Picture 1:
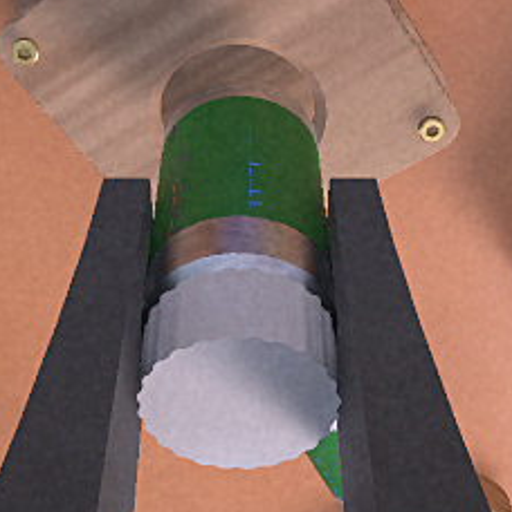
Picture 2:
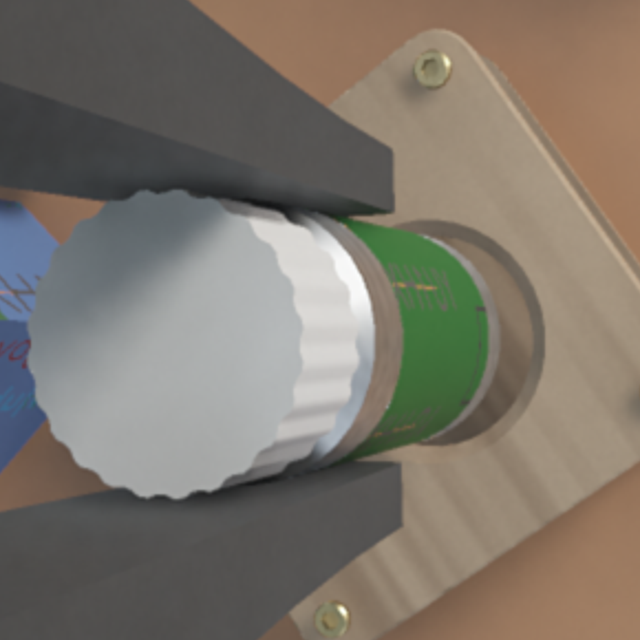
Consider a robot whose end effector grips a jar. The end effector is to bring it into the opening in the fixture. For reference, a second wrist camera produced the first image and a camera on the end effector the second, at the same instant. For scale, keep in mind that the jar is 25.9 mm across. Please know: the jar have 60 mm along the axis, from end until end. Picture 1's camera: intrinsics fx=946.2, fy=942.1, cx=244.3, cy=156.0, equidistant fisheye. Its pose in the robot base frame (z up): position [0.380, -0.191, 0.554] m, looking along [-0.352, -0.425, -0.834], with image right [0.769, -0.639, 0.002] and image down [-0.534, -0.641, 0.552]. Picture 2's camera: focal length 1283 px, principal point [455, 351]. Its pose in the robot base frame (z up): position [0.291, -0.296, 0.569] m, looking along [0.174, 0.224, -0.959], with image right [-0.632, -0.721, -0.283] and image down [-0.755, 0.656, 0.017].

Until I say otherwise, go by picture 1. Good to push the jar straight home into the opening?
Yes. It's lined up and straight, so slide it straight in.
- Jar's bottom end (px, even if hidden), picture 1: [240, 140]
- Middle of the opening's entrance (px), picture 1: [237, 117]
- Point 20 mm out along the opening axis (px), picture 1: [236, 181]
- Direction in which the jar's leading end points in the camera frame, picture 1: [0.00, -0.55, 0.83]
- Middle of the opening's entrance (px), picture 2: [426, 341]
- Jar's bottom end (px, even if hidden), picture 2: [403, 337]
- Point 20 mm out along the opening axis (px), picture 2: [373, 343]
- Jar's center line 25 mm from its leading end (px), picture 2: [326, 339]
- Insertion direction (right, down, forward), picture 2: [0.28, -0.02, 0.96]
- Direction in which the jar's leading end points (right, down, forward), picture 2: [0.28, -0.02, 0.96]
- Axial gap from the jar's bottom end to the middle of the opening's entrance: 8.3 mm
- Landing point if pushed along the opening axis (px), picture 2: [423, 337]
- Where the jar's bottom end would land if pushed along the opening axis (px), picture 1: [240, 115]
